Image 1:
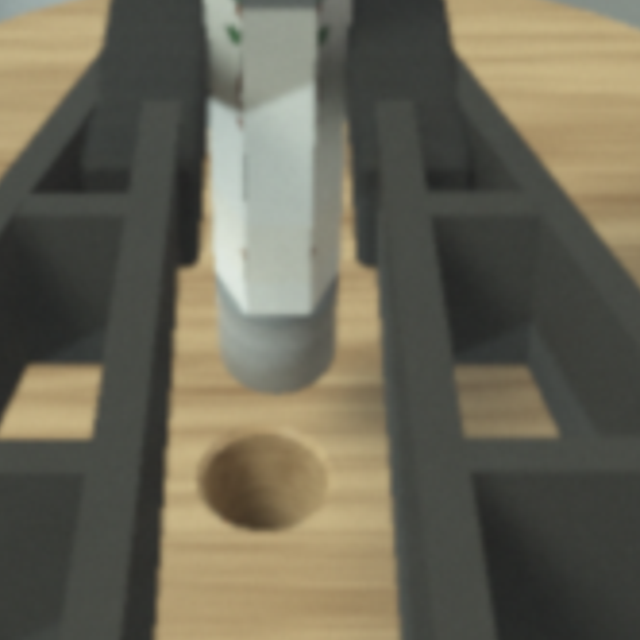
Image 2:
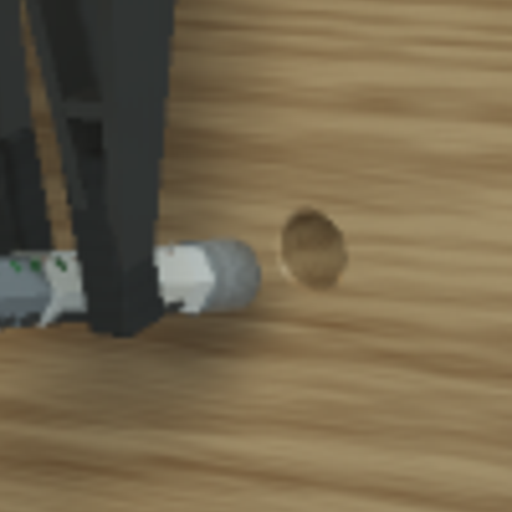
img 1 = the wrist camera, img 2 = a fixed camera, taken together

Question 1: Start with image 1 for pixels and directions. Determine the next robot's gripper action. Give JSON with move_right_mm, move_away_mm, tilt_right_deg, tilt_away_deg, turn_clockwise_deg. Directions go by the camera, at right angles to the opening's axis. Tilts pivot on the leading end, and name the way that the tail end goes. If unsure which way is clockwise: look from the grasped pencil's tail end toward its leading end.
{"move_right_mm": -1.0, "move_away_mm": 0.1, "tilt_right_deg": 0, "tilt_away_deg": 9, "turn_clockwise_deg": 0}
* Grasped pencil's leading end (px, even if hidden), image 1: (277, 351)
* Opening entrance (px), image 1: (264, 477)
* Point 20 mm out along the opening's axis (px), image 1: (263, 302)
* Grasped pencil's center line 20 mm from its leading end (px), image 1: (277, 187)
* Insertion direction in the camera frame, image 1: [-0.01, 0.78, 0.63]
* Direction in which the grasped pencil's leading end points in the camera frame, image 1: [-0.01, 0.67, 0.75]
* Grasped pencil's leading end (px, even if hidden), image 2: (236, 273)
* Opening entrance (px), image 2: (310, 251)
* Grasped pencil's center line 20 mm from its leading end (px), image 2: (138, 281)
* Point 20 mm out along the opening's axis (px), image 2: (217, 283)
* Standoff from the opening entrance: 15 mm
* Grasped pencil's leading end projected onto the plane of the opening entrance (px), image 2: (304, 250)
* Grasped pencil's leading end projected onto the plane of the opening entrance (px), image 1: (277, 477)
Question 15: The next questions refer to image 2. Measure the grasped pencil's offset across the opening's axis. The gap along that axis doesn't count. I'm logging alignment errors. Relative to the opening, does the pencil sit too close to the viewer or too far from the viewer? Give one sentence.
It sits too far from the viewer.
